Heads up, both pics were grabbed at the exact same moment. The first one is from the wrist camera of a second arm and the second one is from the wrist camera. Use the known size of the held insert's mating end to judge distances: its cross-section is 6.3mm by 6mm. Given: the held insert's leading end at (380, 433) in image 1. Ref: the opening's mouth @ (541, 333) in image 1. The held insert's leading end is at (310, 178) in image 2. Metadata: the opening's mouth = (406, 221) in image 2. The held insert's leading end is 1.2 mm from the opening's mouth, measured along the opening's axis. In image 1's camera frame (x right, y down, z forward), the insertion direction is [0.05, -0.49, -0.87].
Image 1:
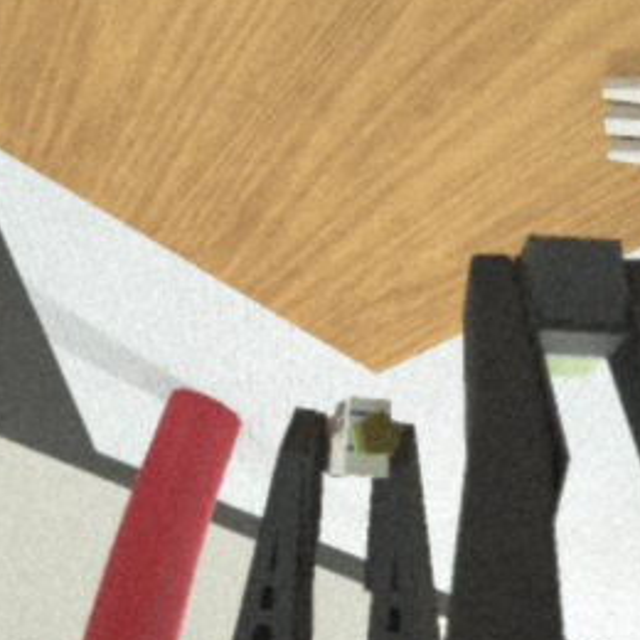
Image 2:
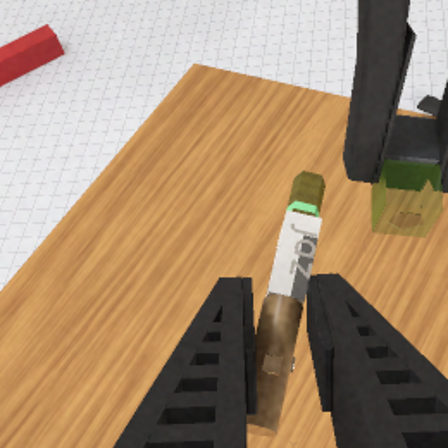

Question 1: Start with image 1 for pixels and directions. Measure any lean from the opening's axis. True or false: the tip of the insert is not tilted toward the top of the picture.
True
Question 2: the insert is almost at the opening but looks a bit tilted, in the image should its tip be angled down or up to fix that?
its tip should be angled up.
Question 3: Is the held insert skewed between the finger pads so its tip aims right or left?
right
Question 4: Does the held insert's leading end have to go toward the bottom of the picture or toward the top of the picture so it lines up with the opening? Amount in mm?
up, 14.1 mm
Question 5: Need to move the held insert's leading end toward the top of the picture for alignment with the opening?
yes
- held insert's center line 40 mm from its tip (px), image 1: (339, 443)
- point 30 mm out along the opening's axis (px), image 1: (507, 379)
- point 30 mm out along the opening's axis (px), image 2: (412, 357)
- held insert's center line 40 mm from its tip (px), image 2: (266, 381)
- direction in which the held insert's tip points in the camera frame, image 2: [0.22, -0.90, 0.37]
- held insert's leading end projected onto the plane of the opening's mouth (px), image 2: (310, 173)
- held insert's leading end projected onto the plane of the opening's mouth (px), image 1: (381, 432)
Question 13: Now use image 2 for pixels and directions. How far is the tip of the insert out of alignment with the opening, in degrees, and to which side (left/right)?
10 degrees, right
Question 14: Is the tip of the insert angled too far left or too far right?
Too far right
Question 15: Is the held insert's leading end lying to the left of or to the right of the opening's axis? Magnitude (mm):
left, 19.0 mm
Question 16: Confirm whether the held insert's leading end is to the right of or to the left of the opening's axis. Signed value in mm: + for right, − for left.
-19.0
